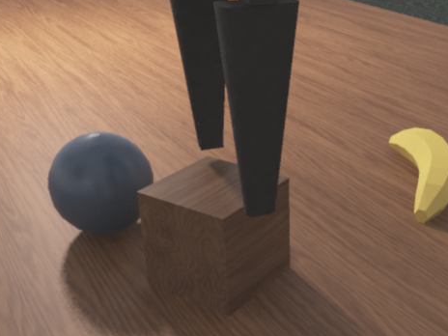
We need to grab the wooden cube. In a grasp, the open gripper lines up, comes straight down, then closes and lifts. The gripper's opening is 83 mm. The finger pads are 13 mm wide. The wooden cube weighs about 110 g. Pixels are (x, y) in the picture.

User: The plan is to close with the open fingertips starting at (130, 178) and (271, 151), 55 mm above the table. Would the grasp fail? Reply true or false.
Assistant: true
